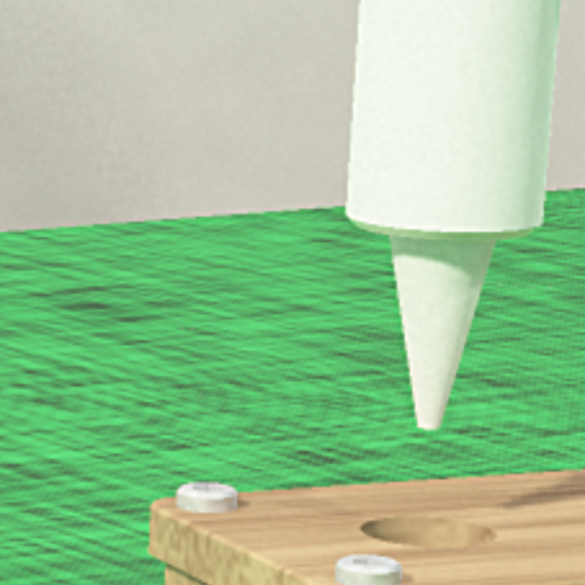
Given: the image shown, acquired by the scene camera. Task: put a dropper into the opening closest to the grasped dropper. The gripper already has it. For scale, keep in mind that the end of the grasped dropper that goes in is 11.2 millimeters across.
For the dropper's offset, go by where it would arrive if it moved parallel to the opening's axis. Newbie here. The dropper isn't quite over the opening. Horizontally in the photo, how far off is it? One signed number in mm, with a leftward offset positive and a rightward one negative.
+1 mm
